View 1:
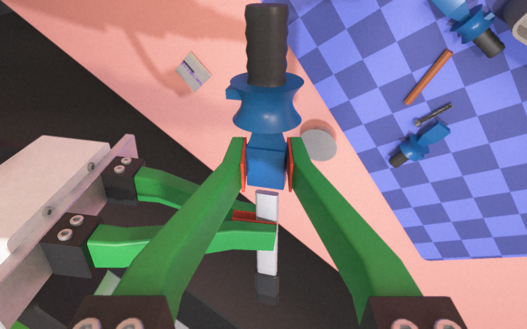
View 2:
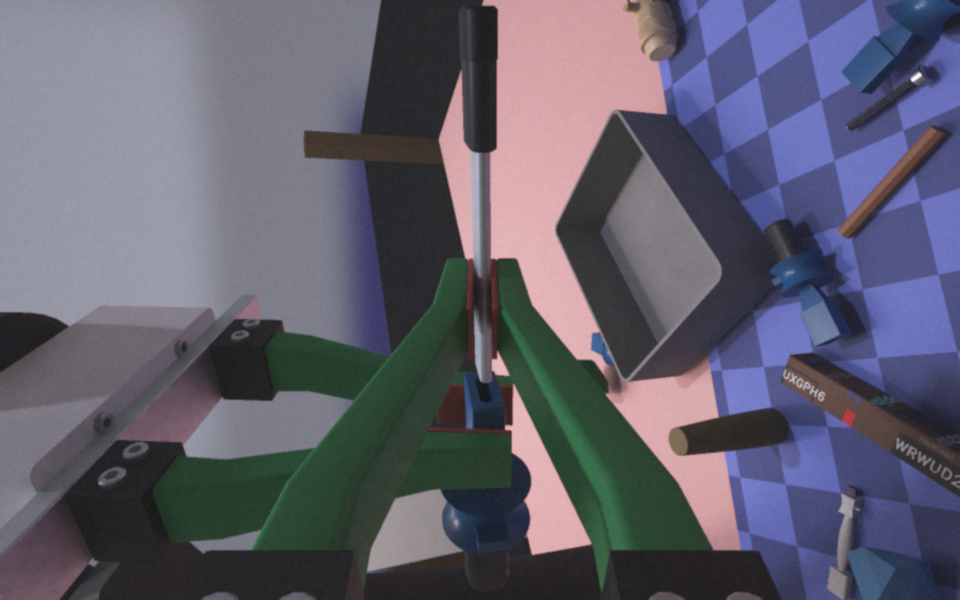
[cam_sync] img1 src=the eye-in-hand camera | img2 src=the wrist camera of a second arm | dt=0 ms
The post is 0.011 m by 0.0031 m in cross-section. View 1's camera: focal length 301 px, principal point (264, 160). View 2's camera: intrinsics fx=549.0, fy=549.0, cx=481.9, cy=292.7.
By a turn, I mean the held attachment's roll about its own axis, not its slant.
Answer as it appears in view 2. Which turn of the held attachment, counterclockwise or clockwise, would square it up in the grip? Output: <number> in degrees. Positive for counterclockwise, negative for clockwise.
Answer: -13
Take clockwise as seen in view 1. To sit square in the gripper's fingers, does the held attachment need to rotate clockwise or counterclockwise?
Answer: Counterclockwise
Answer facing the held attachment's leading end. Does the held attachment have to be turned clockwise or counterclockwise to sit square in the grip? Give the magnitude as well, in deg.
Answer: Clockwise, 13°
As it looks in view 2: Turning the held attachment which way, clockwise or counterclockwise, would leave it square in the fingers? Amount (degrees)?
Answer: Clockwise, 13°
